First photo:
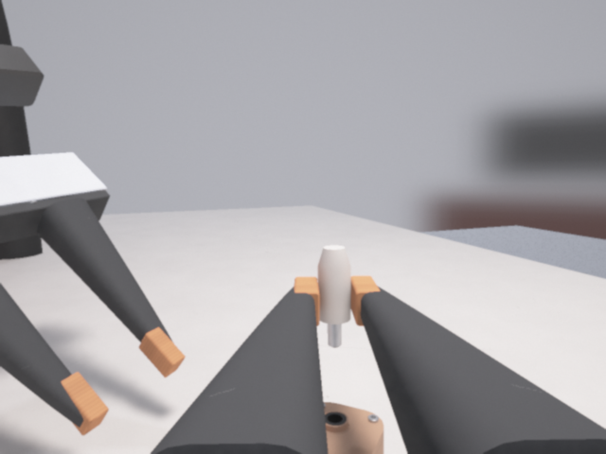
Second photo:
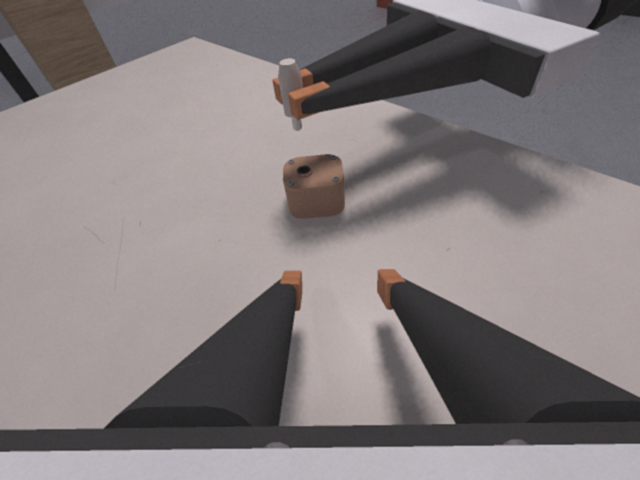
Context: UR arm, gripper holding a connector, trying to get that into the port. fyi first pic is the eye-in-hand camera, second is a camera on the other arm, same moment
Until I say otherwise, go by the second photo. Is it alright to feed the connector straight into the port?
Yes. It's lined up and straight, so guide it straight in.
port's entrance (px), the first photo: [334, 418]
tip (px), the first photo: [334, 345]
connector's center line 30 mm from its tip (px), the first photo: [334, 269]
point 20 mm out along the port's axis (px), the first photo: [334, 371]
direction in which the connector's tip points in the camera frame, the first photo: [0.02, 0.99, 0.14]
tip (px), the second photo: [297, 129]
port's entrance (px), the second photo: [304, 170]
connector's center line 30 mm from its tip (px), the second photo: [290, 78]
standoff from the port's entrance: 3.03 cm
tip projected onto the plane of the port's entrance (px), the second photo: [304, 170]
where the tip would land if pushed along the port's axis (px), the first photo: [334, 418]
